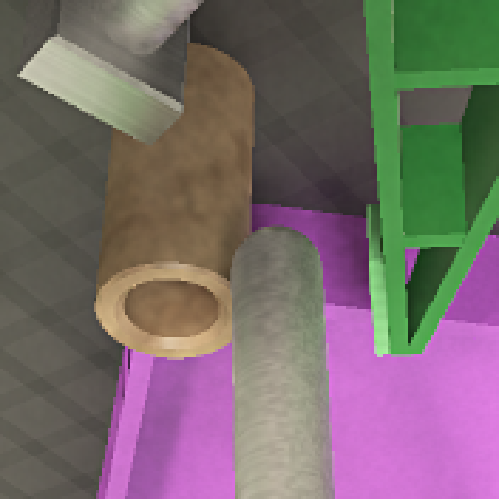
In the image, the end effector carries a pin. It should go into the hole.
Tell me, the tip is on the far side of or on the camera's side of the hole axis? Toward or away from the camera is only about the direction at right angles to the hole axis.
camera's side

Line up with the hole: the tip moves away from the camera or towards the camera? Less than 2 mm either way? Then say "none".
away

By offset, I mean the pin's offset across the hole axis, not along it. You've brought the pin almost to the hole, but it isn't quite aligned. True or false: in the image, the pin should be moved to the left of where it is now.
True

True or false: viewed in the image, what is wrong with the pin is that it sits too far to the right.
True

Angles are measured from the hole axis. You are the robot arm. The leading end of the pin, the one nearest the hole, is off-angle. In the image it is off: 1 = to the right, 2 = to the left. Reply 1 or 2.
2

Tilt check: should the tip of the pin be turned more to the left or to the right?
right

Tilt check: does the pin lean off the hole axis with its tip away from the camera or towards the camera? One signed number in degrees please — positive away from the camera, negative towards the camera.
-2

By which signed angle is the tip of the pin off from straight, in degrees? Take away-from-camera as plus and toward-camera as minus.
-2°

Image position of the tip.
(275, 236)

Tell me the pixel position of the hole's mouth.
(171, 315)

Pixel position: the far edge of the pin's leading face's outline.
(274, 249)

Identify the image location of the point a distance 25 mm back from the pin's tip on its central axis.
(284, 484)

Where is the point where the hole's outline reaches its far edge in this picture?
(171, 344)

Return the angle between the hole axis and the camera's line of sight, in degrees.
52°

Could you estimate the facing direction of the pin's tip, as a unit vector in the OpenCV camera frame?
[-0.03, -0.86, 0.52]

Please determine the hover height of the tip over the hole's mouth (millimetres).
1 mm

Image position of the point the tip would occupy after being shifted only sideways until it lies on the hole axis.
(170, 327)

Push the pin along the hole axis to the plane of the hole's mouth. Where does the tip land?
(276, 223)

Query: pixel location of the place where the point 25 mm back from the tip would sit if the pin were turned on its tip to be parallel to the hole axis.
(271, 478)
